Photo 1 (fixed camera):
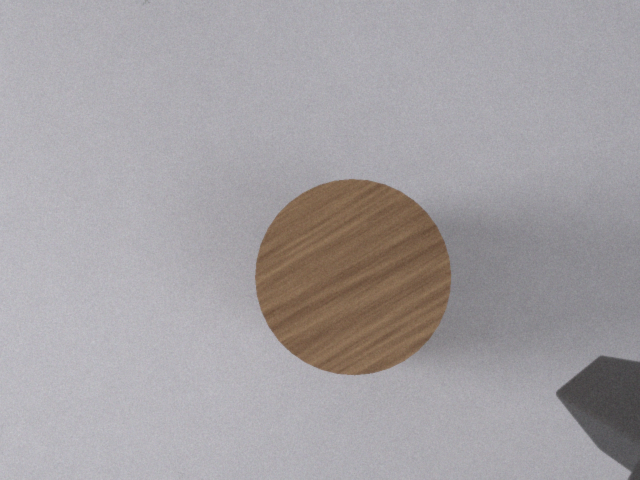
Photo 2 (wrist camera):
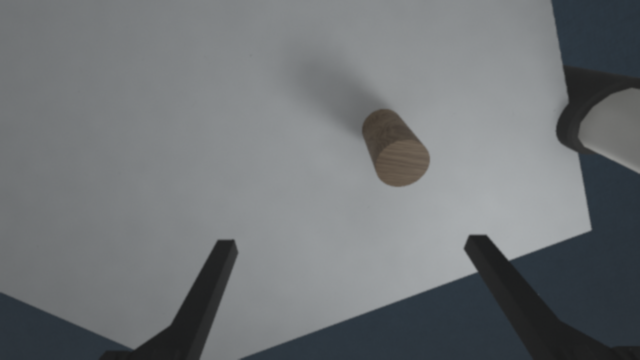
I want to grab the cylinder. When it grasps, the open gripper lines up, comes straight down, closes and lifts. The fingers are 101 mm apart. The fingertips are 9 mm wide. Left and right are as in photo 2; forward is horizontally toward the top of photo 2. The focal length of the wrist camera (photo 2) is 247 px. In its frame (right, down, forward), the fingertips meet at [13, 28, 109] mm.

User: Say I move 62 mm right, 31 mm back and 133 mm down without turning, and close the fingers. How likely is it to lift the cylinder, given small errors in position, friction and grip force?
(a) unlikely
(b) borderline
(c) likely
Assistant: c

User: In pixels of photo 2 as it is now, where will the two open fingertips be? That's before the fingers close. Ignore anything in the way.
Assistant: [346, 164] and [452, 161]

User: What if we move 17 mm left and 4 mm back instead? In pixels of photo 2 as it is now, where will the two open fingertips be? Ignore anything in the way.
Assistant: [201, 252] and [424, 248]

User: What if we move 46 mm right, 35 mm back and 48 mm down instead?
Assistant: [333, 229] and [482, 226]

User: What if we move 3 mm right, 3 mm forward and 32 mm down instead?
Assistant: [259, 197] and [444, 193]

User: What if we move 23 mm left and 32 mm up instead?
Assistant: [141, 317] and [443, 314]
